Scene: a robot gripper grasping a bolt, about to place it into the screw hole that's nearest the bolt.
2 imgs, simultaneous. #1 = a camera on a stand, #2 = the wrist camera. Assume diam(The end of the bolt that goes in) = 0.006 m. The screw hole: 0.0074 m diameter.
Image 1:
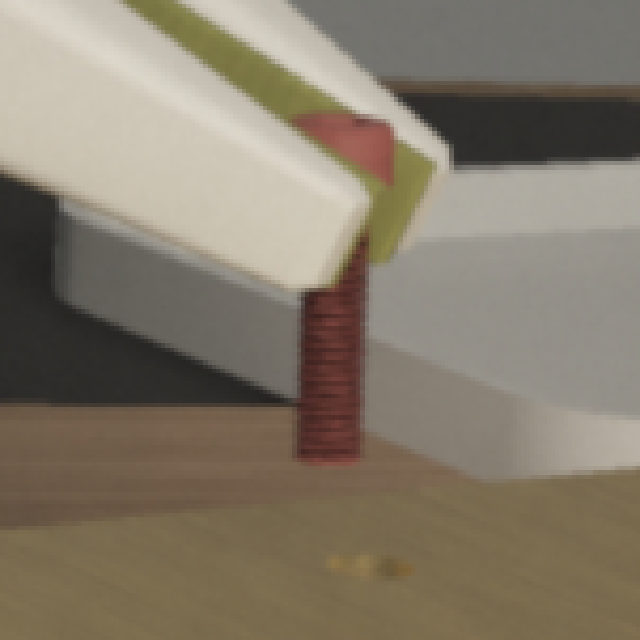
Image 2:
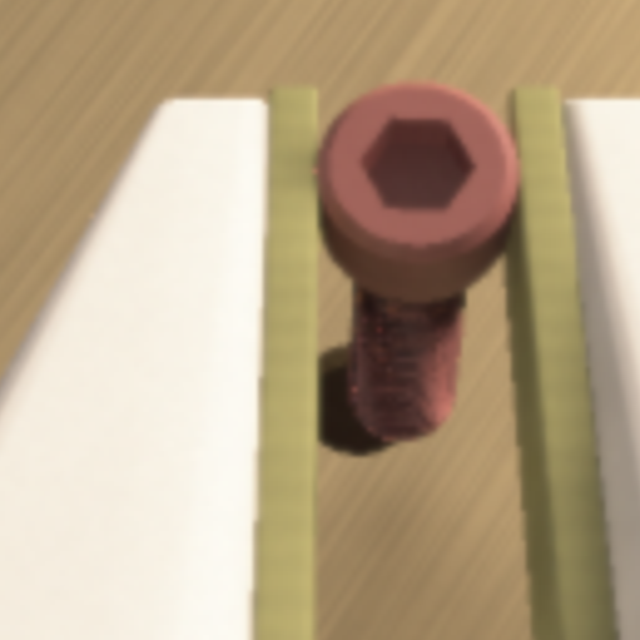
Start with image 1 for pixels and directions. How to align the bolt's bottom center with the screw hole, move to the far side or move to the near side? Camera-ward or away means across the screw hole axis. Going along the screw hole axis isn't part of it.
far side
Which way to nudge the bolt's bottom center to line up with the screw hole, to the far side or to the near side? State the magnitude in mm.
far side, 1 mm
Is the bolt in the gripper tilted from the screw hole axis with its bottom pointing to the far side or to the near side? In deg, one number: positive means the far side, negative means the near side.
-1
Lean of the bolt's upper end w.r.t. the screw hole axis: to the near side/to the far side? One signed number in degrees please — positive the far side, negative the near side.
1
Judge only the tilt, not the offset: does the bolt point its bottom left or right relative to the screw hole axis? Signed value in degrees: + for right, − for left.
3
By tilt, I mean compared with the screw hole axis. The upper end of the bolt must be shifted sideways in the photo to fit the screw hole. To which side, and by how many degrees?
Right, 3°
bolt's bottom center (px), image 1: (327, 459)
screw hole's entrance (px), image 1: (371, 566)
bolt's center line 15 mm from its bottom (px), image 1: (334, 282)
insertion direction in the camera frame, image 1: [-0.09, 0.98, 0.18]
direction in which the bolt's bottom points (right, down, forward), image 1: [-0.04, 0.99, 0.16]
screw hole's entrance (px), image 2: (358, 398)
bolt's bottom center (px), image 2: (402, 394)
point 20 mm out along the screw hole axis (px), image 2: (361, 241)
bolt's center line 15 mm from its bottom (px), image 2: (409, 285)
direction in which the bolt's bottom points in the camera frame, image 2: [0.00, 0.43, 0.90]
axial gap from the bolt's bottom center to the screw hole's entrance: 9 mm
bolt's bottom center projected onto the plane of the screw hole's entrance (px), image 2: (398, 458)
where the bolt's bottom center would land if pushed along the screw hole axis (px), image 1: (318, 564)
